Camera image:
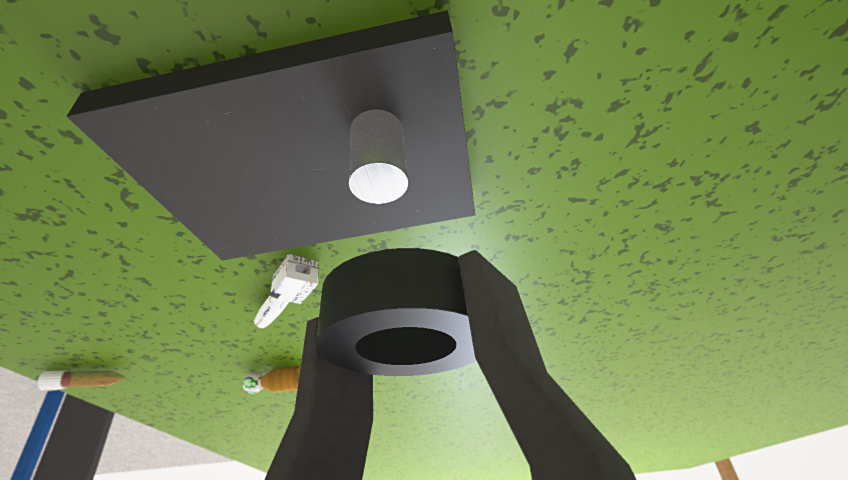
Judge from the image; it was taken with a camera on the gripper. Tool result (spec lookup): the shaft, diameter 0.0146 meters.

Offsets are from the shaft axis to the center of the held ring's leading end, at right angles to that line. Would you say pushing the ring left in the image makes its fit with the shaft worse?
No
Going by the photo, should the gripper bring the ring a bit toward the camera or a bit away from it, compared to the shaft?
A bit toward the camera, 5.9 mm.
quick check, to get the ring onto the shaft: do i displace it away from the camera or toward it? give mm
toward the camera, 5.9 mm
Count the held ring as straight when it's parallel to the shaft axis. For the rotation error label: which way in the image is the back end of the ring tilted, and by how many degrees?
Left, 3°
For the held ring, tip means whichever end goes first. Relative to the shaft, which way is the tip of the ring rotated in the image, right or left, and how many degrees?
Right, 3 degrees
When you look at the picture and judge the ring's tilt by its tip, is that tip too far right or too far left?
The tip is too far right.
